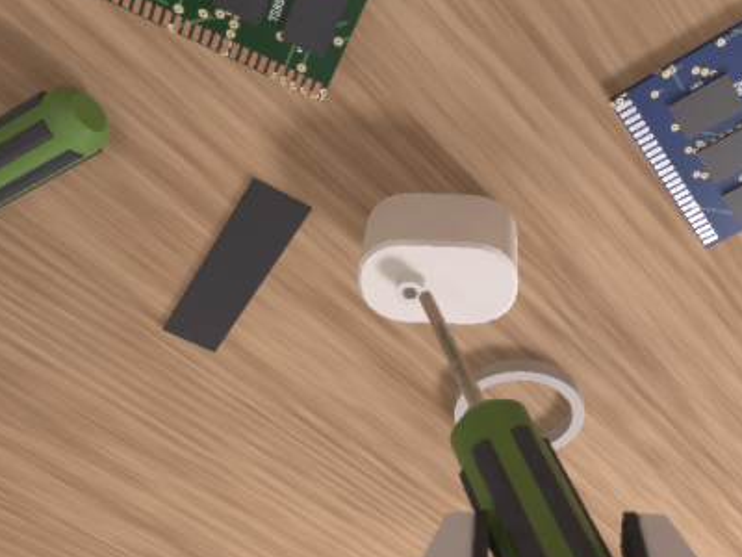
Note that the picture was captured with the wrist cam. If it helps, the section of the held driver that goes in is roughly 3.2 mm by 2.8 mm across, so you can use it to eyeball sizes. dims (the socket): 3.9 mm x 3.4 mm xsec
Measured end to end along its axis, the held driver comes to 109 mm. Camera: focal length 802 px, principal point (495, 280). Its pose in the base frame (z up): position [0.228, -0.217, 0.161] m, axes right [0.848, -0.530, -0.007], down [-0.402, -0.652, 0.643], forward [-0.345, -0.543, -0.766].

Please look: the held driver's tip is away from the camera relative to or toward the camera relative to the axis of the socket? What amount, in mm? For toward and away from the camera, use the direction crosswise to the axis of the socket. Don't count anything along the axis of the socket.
Toward, 9 mm
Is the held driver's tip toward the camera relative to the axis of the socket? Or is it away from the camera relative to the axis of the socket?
Toward
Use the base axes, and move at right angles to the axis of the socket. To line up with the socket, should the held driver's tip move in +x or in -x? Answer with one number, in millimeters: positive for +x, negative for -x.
-8
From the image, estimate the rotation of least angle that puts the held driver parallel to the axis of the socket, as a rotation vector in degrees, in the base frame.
[-12, -18, 0]
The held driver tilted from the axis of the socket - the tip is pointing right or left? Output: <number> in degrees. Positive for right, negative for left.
-21
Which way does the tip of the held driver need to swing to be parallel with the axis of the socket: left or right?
Right
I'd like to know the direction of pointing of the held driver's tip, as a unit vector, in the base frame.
[-0.31, 0.20, -0.93]
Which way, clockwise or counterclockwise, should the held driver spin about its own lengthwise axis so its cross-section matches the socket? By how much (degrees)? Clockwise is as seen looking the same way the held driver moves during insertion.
Can't tell exactly from this view: probably between 14 deg clockwise and 27 deg counterclockwise. I'd look again from closer, or from another side.
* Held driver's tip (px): (425, 295)
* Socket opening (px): (409, 293)
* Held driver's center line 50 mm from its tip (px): (515, 481)
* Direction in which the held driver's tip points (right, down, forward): [-0.36, -0.61, 0.71]
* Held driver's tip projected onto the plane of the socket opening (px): (428, 266)
